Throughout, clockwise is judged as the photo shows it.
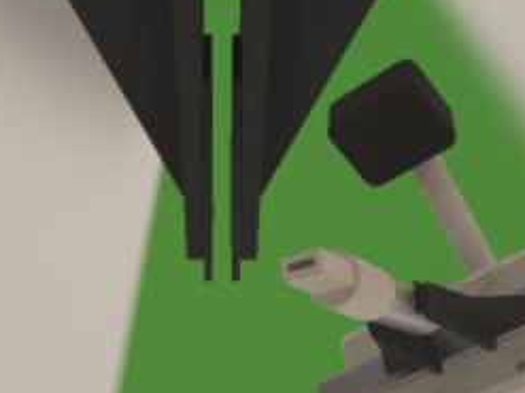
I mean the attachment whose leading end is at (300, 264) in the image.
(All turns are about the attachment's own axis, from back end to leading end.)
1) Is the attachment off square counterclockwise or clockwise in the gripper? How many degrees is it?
13° clockwise
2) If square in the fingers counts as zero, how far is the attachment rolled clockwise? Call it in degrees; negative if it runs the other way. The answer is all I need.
+13
